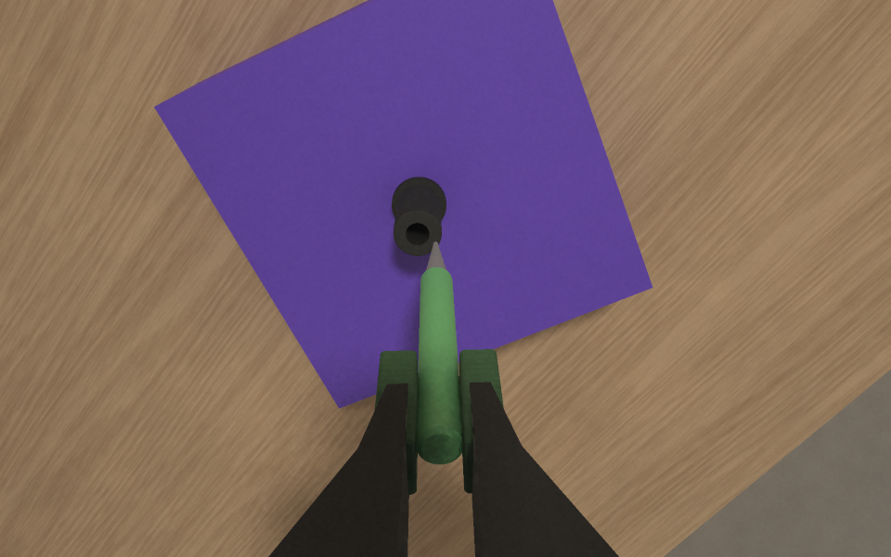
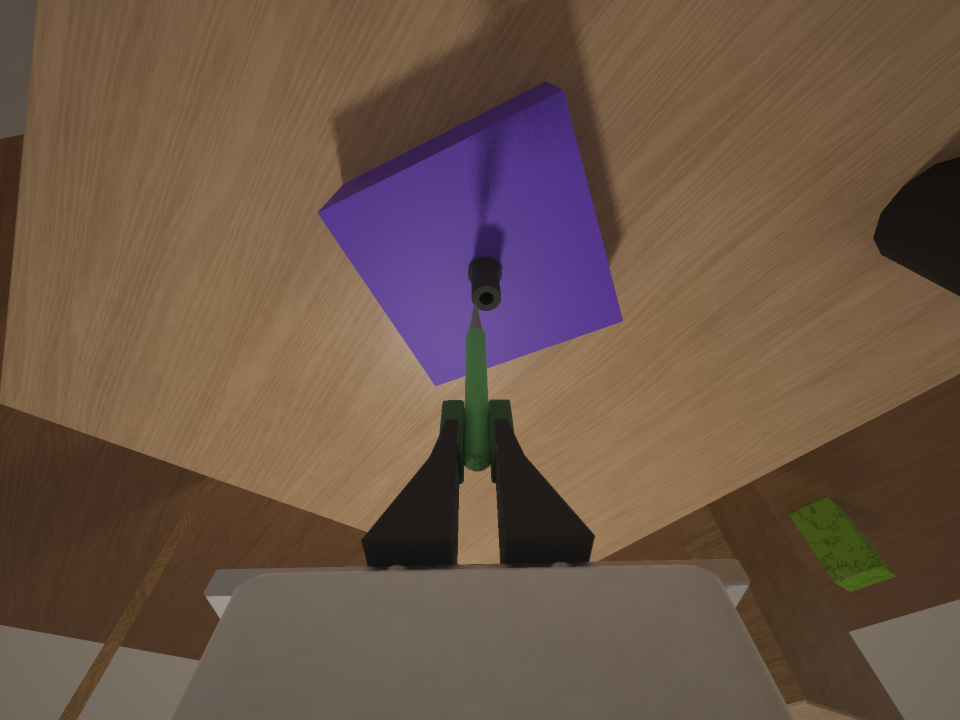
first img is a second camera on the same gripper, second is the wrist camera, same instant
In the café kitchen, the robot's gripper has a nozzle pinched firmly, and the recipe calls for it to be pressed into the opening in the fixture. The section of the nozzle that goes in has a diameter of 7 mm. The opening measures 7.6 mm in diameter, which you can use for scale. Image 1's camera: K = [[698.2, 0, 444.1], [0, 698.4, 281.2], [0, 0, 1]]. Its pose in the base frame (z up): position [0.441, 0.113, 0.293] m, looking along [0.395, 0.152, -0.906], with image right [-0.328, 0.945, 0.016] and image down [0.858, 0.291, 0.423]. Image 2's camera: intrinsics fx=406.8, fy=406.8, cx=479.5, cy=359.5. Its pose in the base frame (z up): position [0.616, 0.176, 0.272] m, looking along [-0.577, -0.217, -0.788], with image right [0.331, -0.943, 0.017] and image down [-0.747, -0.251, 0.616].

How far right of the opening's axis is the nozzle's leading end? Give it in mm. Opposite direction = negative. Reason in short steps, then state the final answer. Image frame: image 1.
Leading end at (435, 243), opening at (417, 234)
Gap along the axis ≈ 6.8 mm
Pushed straight in, it lands at (435, 235)
Its miss has a component of 18.1 px right
Scale that way ≈ 3.14 px/mm
Offset = 18.1 / 3.14 = 5.8 mm
So: 5.8
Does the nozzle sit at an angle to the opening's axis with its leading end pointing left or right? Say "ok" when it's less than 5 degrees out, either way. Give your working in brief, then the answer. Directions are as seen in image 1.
Leading end at (435, 243)
50 mm back along its center line: (437, 320)
If it were straight, that would be at (436, 320)
The difference has a component of 0.8 px right
At about 4.08 px/mm, that's 0.8 / 4.08 = 0.2 mm
Its back end leans asin(0.2 / 50) = 0° that way
So: ok
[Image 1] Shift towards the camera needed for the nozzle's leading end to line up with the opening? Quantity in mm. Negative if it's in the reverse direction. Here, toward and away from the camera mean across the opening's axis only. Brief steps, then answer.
Image 1: leading end at (435, 243), opening at (417, 234)
Image 2: leading end at (475, 304), opening at (486, 298)
Let g be the gap along the axis, d the offset away from image 1's camera, and s the offset to the right in image 1
s ≈ 5.8 mm
In image 1 it looks 2.6 mm out along the axis: 0.36 g + 0.93 d - 0.03 s = 2.6
In image 2 it looks 2.5 mm out along the axis: 0.49 g - 0.87 d - 0.08 s = 2.5
Solving: g = 6.7 mm, d = 0.4 mm
So: 0.4
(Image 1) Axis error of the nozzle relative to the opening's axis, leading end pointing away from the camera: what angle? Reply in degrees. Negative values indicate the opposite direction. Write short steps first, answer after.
Leading end at (435, 243)
50 mm back along its center line: (437, 320)
If it were straight, that would be at (436, 320)
The difference has a component of 0.1 px closer to the camera
At about 3.6 px/mm, that's 0.1 / 3.6 = 0.0 mm
Its back end leans asin(0.0 / 50) = 0° that way
So: 0
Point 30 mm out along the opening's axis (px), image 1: (415, 273)
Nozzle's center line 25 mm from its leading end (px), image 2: (475, 332)
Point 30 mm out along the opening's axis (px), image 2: (488, 330)
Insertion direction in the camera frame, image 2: [-0.02, -0.62, 0.79]
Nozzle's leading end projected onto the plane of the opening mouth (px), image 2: (475, 297)
